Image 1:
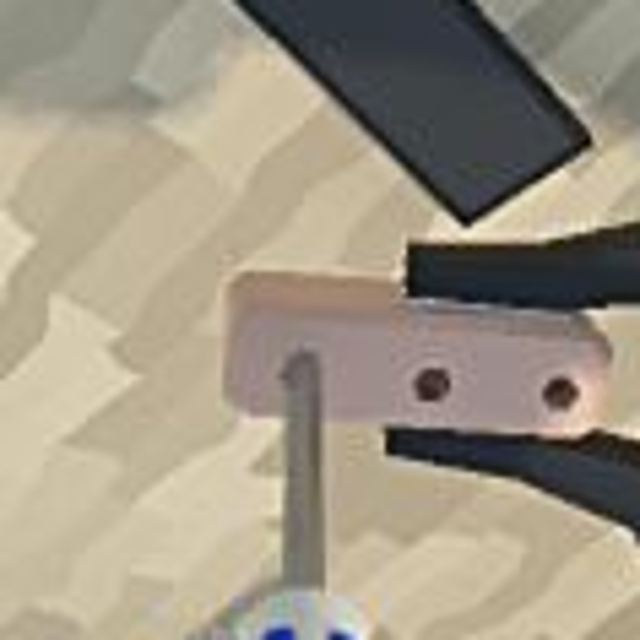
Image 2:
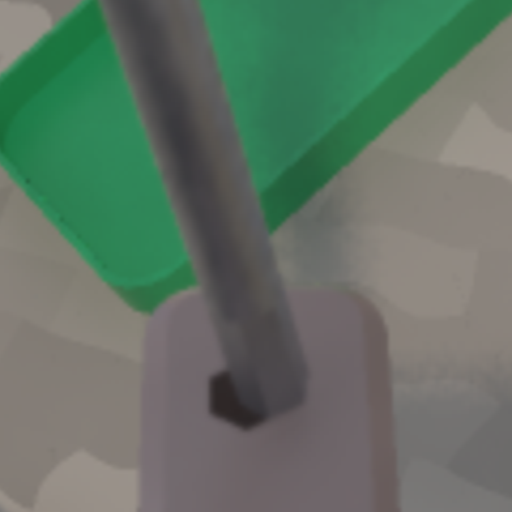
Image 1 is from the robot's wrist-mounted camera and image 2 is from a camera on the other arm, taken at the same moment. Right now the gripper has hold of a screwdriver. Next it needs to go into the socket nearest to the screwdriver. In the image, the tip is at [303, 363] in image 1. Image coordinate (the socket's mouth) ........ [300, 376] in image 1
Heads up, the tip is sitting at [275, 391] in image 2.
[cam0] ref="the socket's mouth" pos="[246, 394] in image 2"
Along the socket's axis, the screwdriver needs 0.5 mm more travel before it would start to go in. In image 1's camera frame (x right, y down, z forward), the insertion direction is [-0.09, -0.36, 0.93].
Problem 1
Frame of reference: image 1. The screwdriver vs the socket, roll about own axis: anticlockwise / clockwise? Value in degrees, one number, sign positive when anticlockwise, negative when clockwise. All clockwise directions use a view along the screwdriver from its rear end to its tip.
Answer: -7.8
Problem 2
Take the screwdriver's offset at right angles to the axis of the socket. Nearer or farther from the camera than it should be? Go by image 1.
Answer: nearer
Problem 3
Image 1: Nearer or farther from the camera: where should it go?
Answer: farther
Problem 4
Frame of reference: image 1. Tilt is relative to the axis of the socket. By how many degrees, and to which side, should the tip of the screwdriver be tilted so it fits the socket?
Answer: 7.3° to the left
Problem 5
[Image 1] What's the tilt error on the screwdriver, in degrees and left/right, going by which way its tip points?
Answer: 7.3° right
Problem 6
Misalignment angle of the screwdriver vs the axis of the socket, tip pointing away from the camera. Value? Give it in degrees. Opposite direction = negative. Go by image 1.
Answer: -8.6
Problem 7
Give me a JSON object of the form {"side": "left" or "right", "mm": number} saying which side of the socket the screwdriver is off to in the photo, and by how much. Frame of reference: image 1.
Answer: {"side": "right", "mm": 0.8}
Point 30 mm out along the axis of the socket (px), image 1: [323, 463]
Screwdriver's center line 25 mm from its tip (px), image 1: [303, 467]
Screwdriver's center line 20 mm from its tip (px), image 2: [206, 176]
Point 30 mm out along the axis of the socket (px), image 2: [232, 68]
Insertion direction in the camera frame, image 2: [0.01, 0.63, 0.78]
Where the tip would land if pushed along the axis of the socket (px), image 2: [276, 396]
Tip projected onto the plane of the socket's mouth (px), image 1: [303, 362]
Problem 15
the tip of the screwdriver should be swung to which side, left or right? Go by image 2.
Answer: left
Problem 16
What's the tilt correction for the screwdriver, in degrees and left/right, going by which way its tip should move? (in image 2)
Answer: 10.5° left
